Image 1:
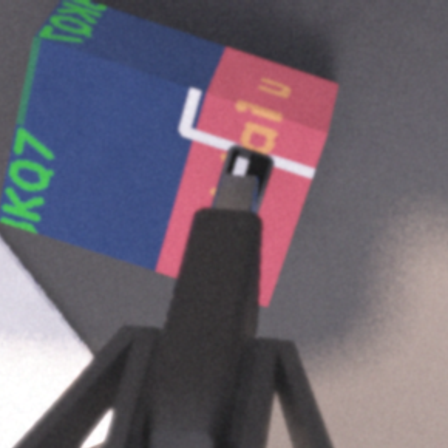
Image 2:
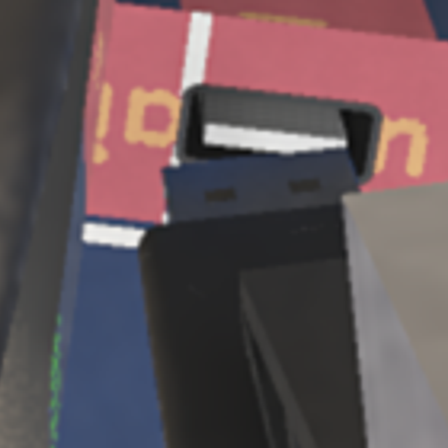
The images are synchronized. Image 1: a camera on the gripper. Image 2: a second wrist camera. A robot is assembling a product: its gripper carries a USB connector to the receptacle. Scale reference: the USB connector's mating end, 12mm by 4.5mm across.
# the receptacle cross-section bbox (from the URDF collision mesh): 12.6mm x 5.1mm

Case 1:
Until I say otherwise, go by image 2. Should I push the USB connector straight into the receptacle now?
No. Swing the USB connector's rear end 2° left and 2° away from the camera, pivoting on its tip. Twist it 14° clockwise, as seen from its rear end. Move the USB connector 2.1 mm right and 1.4 mm away from the camera. Then slide it straight in.
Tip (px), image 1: (238, 216)
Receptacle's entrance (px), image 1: (239, 195)
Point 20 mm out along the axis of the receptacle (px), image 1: (214, 271)
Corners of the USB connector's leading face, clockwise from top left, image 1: (221, 172), (258, 175), (254, 259), (218, 256)
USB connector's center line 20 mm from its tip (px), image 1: (218, 306)
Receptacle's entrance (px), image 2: (278, 134)
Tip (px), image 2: (255, 186)
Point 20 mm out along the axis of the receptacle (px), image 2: (306, 276)
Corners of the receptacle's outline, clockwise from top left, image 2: (191, 90), (375, 112), (364, 179), (182, 157)
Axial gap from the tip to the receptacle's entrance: 9.9 mm
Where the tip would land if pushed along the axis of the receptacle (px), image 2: (244, 121)
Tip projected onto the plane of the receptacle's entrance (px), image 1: (249, 181)
